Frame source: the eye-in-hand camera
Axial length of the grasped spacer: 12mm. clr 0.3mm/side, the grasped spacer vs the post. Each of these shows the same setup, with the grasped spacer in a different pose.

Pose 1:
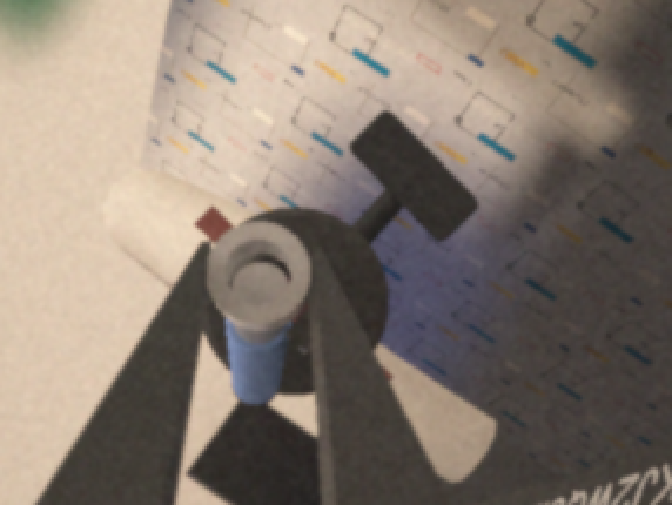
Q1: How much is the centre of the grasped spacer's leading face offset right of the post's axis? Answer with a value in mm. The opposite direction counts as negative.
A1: 0.0
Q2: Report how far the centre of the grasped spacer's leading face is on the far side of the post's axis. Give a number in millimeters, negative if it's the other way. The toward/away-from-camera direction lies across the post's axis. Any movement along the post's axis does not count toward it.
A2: -1.5
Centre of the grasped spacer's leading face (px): (260, 283)

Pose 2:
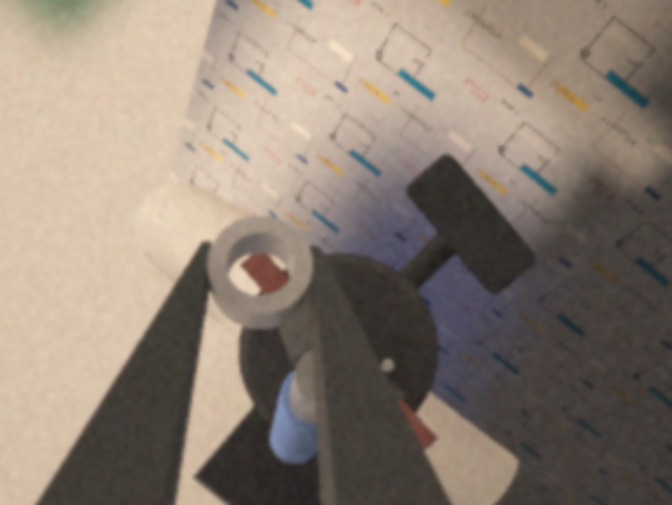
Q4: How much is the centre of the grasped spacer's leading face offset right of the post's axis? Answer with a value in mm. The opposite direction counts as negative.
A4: -18.9
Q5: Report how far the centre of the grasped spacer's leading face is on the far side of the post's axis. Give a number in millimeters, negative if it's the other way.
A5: 18.2
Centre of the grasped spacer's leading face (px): (259, 282)

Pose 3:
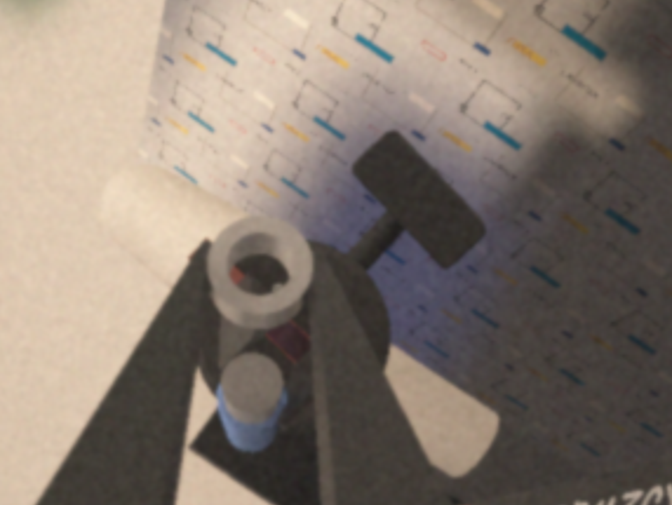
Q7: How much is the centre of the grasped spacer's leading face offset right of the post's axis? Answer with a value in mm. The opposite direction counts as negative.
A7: 1.5
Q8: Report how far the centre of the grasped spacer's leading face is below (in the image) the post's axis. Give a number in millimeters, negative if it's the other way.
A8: -22.6
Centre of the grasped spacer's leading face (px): (259, 282)
